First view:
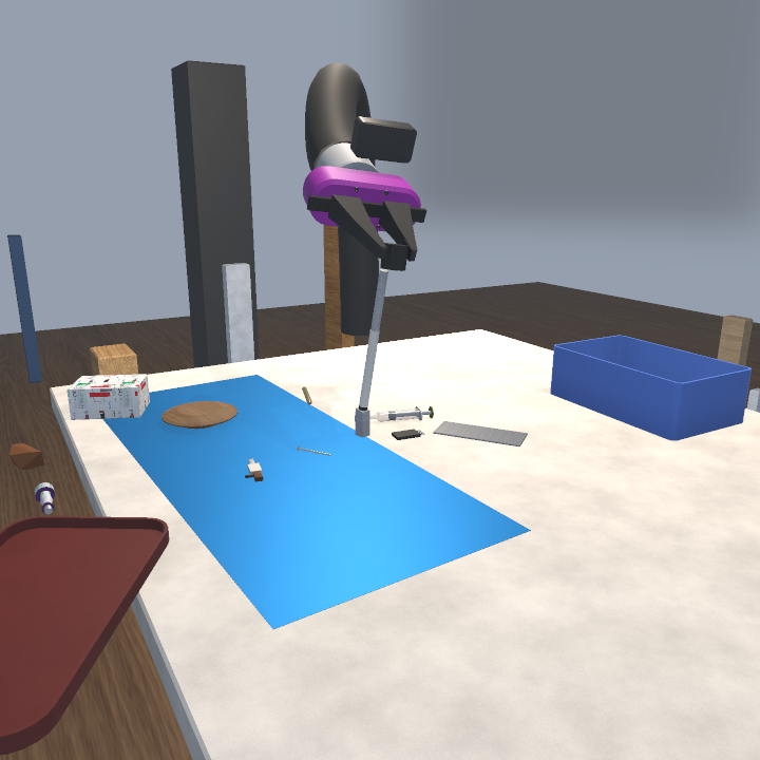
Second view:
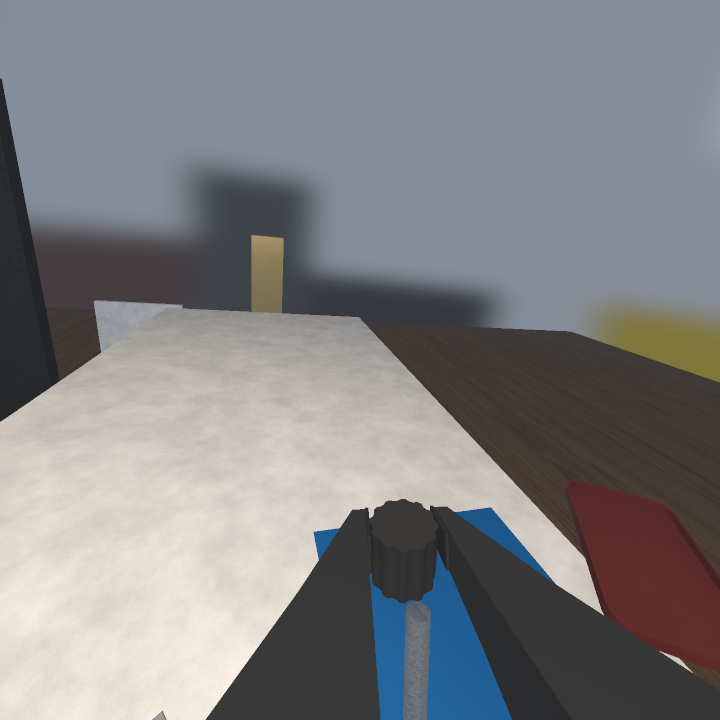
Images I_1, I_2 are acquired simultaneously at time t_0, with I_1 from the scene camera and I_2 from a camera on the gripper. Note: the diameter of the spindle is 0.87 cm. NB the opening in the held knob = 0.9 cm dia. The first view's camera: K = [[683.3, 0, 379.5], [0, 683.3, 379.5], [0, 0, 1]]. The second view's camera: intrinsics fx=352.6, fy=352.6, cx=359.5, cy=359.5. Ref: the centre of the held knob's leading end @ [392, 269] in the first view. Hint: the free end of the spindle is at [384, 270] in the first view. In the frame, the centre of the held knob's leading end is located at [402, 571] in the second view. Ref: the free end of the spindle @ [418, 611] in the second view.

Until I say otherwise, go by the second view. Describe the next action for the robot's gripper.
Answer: Swing the held knob's back end 11° away from the camera, pivoting on its leading end. Shift the held knob 0.6 cm right and 1.2 cm towards the camera. Then slide it straight on.
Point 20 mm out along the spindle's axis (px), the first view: [387, 250]
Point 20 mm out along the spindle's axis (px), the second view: [419, 560]
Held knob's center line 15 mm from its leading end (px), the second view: [403, 541]
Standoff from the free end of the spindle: 0.5 cm
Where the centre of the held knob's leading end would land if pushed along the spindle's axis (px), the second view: [401, 584]
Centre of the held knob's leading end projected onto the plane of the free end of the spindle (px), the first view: [392, 274]
